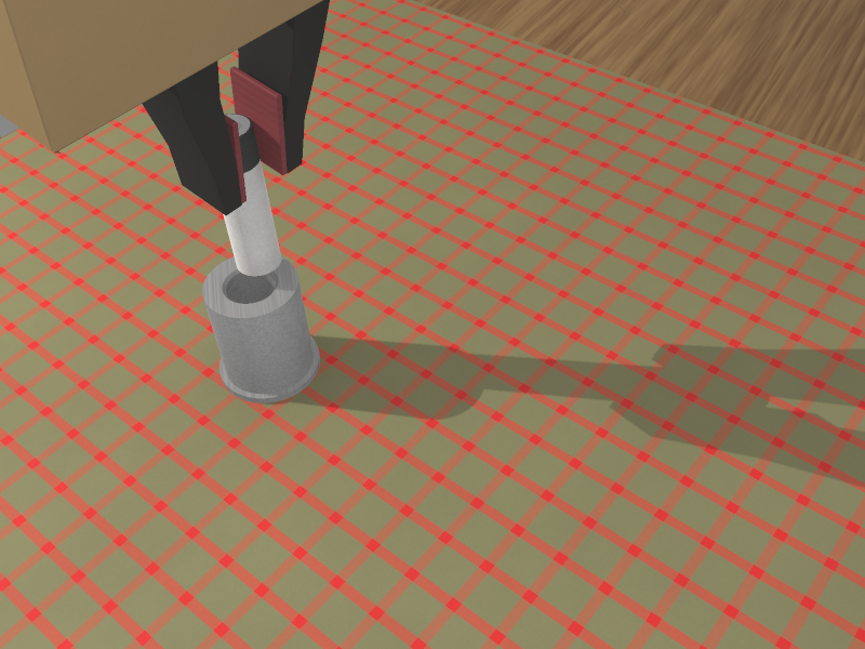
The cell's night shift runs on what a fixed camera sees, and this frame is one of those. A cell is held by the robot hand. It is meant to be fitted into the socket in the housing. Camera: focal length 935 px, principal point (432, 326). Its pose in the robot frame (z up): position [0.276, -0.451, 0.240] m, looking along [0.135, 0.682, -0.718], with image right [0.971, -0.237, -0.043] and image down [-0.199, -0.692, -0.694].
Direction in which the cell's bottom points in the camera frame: [0.05, 0.71, 0.70]
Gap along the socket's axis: 4.4 mm
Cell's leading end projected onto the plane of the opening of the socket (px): (261, 272)
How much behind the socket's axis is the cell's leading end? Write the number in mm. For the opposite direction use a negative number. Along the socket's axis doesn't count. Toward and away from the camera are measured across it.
4.3
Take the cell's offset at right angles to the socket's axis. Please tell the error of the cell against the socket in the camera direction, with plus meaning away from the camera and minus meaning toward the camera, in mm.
+4.3 mm
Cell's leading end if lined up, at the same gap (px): (247, 273)
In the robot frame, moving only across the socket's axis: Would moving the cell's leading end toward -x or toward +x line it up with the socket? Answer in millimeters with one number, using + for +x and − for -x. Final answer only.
-4.1
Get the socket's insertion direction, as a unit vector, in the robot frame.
[0.00, 0.00, -1.00]
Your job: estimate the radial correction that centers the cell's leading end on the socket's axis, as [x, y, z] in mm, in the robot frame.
[-4.1, -4.5, 0.0]
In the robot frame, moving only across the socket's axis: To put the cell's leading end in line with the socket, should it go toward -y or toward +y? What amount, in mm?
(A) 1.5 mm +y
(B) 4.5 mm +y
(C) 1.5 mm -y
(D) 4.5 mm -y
D
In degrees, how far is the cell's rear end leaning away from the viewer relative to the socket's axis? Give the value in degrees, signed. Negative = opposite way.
2
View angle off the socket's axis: 48°
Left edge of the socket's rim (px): (225, 289)
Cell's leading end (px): (259, 262)
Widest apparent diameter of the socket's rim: 51 px
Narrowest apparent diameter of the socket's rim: 33 px
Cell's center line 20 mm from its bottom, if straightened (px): (247, 213)
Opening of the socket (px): (250, 284)
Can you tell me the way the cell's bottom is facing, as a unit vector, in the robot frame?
[0.00, -0.03, -1.00]
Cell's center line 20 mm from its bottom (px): (247, 211)
